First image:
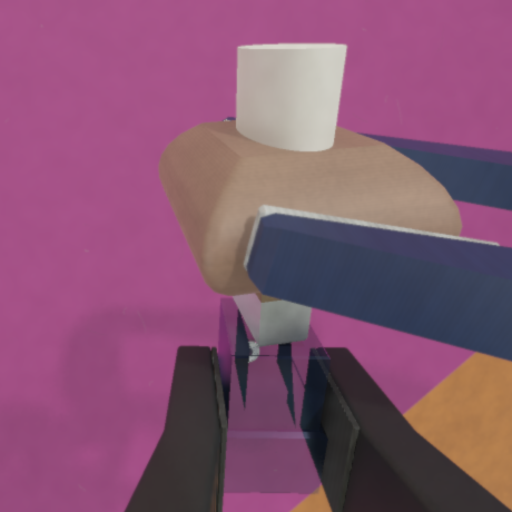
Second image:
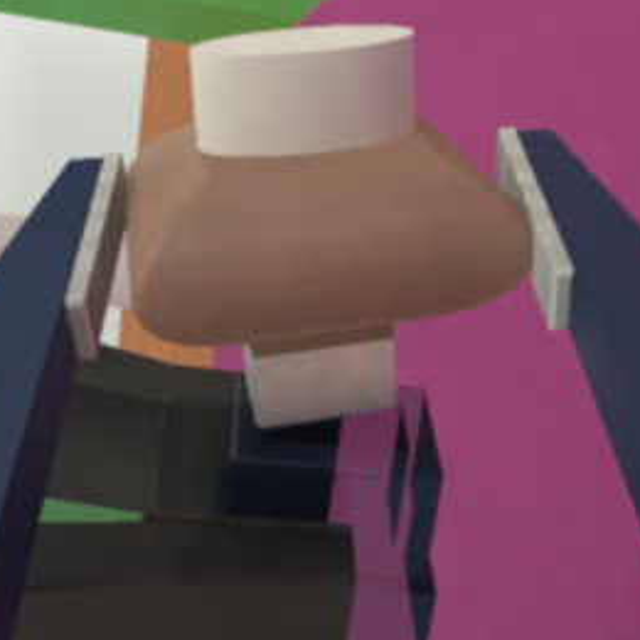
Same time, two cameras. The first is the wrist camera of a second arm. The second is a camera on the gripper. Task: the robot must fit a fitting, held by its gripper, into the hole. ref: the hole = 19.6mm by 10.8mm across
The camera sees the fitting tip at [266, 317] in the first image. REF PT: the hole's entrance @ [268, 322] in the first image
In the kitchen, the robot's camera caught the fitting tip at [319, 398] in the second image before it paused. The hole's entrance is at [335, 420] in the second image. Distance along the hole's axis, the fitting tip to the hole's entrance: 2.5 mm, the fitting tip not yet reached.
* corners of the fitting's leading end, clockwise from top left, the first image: [233, 298], [272, 293], [304, 340], [258, 346]
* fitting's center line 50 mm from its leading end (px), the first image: [285, 50]
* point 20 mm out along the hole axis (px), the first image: [276, 235]
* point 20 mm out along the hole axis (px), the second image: [352, 292]
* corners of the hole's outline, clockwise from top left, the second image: [264, 391], [401, 401], [410, 451], [262, 440]
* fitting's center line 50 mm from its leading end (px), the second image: [303, 44]
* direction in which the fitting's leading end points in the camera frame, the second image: [0.04, 0.96, 0.28]
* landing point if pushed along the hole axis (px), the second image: [317, 414]
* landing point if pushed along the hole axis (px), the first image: [265, 328]
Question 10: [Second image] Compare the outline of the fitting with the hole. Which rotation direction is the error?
Counterclockwise
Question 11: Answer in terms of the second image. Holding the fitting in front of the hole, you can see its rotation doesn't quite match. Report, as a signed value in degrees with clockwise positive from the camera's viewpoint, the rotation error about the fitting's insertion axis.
-10 degrees
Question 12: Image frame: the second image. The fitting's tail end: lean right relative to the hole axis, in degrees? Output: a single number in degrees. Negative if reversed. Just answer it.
-9
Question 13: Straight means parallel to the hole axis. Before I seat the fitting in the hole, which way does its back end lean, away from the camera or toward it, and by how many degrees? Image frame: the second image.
Away from the camera, by 2 degrees.
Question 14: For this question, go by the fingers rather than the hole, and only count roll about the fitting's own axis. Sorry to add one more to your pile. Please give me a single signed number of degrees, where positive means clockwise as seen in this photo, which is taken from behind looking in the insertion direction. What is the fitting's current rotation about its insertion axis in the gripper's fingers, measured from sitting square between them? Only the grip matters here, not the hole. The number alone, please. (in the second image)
-10
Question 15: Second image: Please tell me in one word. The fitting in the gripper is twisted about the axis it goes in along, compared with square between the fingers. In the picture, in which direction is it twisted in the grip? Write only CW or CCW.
CCW
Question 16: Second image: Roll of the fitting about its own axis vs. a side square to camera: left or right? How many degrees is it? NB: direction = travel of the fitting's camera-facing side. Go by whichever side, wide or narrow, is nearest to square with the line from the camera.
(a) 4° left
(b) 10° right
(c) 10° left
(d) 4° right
b
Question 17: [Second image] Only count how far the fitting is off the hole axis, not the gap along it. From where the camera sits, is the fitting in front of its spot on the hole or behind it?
behind
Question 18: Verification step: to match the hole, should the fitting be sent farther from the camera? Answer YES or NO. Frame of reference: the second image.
NO
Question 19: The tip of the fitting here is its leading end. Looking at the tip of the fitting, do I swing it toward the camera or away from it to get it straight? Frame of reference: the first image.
Toward
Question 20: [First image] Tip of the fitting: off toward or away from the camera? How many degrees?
Away, 9°
